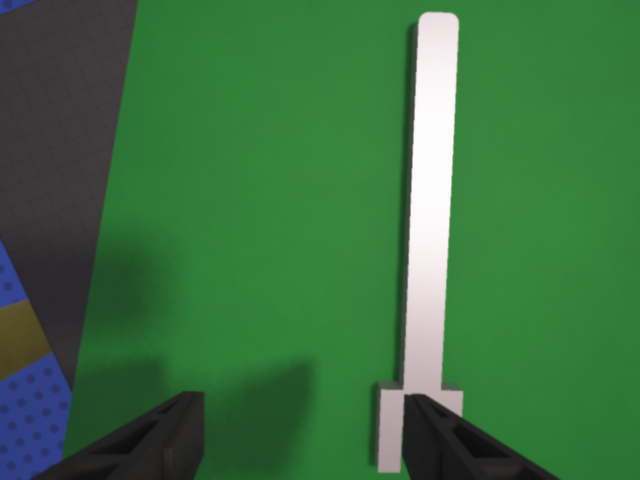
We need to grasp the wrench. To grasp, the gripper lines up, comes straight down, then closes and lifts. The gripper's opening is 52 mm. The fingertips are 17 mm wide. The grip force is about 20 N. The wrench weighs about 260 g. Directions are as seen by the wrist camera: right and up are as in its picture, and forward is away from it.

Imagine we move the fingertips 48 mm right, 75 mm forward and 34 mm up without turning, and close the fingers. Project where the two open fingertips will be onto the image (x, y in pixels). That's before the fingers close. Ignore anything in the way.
[361, 271] and [479, 274]

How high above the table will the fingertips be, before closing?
2 mm

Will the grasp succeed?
Yes.
